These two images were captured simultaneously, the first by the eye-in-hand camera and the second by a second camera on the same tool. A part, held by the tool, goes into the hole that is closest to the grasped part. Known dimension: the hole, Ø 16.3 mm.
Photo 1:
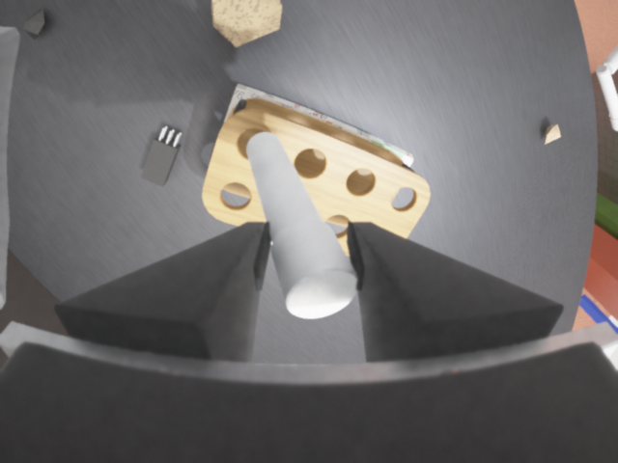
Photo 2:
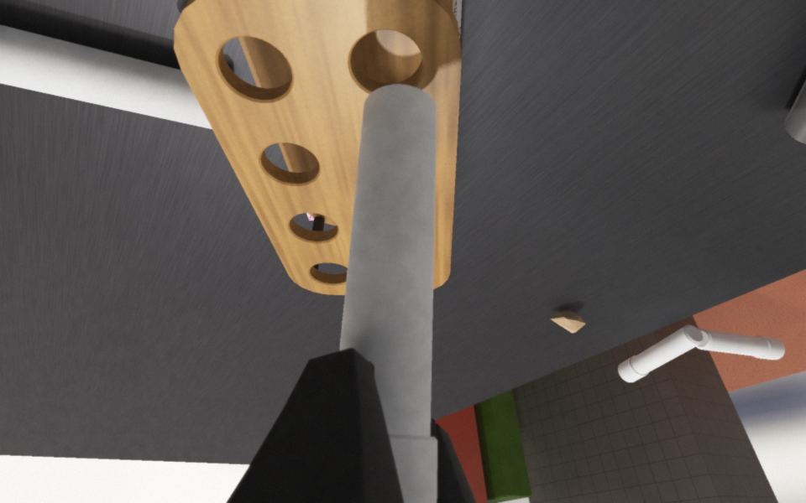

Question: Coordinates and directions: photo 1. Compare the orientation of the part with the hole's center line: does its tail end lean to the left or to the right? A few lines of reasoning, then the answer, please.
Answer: Tip at (263, 147)
50 mm back along its center line: (288, 209)
If it were straight, that would be at (263, 196)
The difference has a component of 26.6 px to the right
At about 3.16 px/mm, that's 26.6 / 3.16 = 8.4 mm
Its tail end leans asin(8.4 / 50) = 10° that way, so its tip points to the left
So: right
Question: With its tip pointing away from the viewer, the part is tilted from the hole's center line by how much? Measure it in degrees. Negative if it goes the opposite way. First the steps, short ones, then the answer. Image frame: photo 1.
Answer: Tip at (263, 147)
50 mm back along its center line: (288, 209)
If it were straight, that would be at (263, 196)
The difference has a component of 13.0 px away from the viewer
At about 2.8 px/mm, that's 13.0 / 2.8 = 4.6 mm
Its tail end leans asin(4.6 / 50) = 5° that way, so its tip points toward the viewer
So: -5
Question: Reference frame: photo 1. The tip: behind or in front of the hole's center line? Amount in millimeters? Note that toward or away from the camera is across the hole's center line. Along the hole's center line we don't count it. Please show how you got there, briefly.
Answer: Photo 1: tip at (263, 147), hole at (253, 144)
Photo 2: tip at (400, 105), hole at (386, 66)
Let g be the gap along the axis, d the offset away from photo 1's camera, and s the offset to the right in photo 1
s ≈ 4.7 mm
In photo 1 it looks 0.6 mm out along the axis: 0.3 g + 0.95 d - 0.05 s = 0.6
In photo 2 it looks 7.7 mm out along the axis: 0.56 g + 0.34 d + 0.76 s = 7.7
Solving: g = 8.5 mm, d = -1.8 mm
So: in front, 1.8 mm
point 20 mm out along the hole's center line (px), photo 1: (252, 158)
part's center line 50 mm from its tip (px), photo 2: (387, 328)
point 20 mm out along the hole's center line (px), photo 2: (383, 126)
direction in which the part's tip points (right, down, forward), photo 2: [0.04, -0.92, 0.39]
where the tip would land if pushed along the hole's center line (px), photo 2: (401, 80)
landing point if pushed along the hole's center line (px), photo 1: (263, 141)
